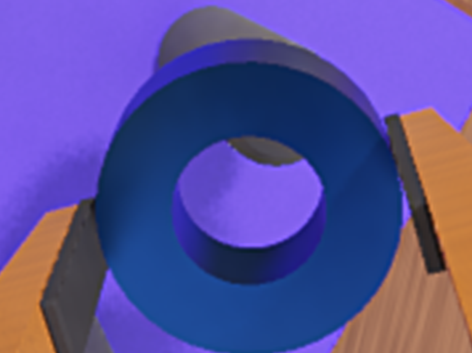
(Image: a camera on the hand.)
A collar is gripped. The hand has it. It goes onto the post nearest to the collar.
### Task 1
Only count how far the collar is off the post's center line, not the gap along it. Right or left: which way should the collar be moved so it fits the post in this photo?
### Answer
right

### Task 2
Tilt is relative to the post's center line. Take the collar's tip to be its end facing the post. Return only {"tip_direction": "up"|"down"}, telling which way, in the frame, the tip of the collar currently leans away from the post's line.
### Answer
{"tip_direction": "up"}

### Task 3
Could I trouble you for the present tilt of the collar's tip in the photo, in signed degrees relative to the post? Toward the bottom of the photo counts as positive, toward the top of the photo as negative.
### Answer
-4.0°

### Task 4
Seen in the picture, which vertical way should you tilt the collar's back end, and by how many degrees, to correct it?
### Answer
Up, 4.0°

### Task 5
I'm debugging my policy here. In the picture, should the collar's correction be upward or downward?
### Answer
Upward

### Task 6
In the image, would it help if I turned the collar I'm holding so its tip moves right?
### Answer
No

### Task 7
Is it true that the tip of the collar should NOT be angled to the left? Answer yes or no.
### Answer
no

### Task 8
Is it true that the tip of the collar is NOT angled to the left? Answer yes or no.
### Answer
yes
